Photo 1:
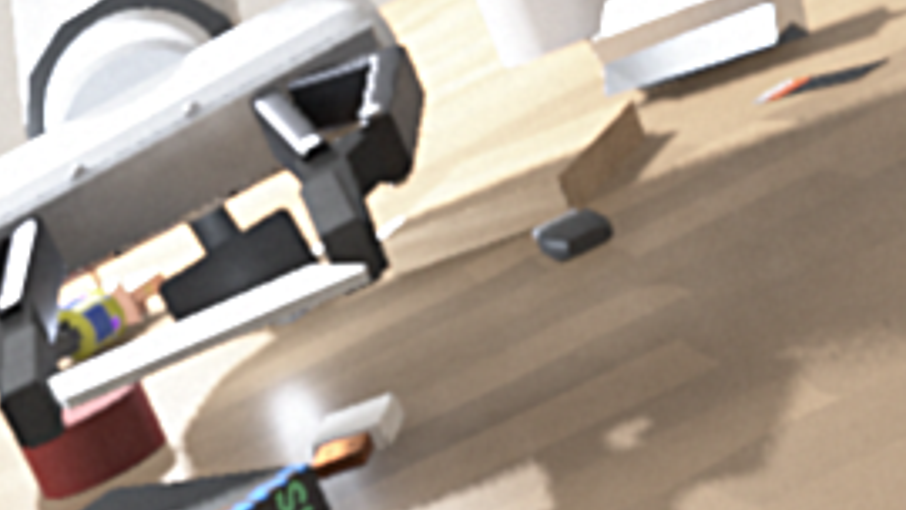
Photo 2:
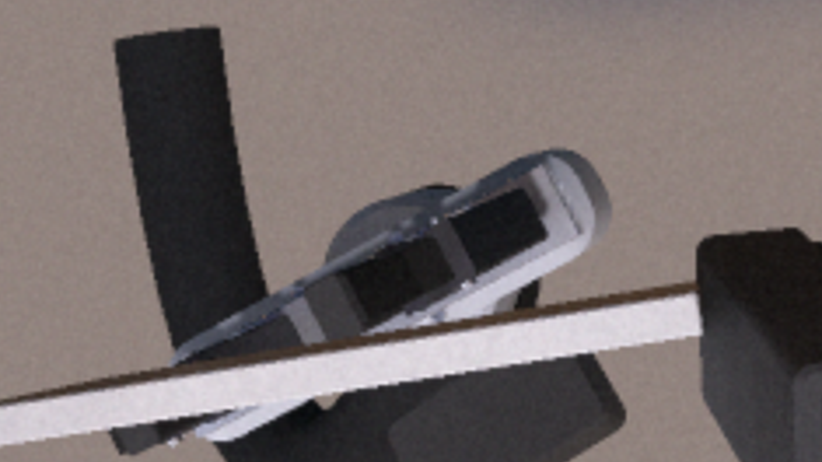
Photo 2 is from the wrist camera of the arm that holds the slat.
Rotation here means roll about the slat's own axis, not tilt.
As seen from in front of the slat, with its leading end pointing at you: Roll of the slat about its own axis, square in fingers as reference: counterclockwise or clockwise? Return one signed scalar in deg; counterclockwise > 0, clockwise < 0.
-4

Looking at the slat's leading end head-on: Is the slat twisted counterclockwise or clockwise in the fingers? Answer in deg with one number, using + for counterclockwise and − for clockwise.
-4
